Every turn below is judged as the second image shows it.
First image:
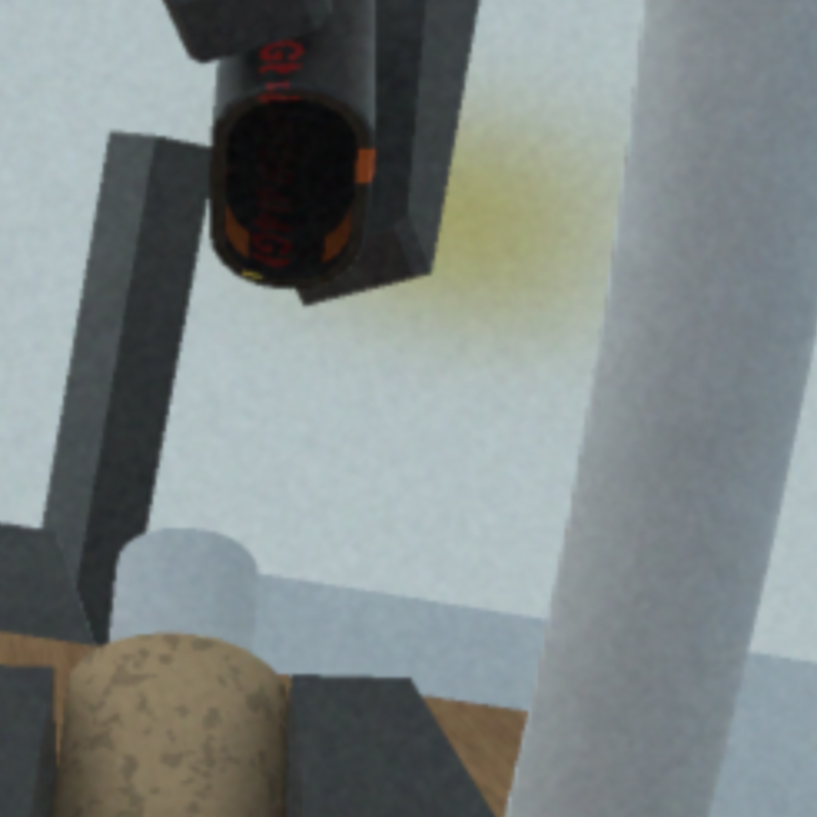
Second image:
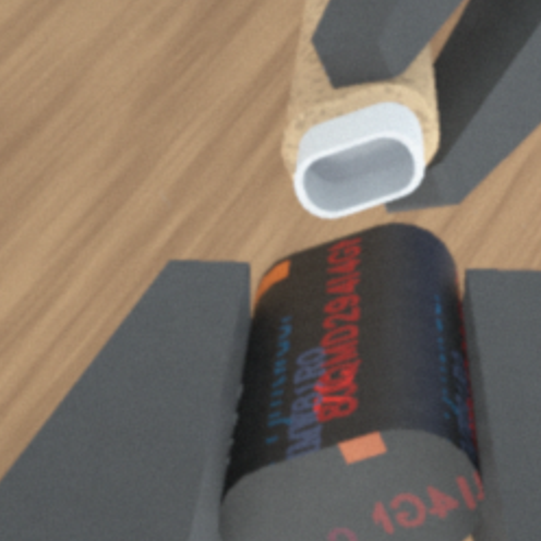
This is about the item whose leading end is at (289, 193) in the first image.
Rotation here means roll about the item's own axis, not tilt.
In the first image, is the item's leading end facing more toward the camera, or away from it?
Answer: Toward
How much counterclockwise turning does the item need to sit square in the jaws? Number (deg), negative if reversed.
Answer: -22.4
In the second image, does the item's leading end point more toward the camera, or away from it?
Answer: Away
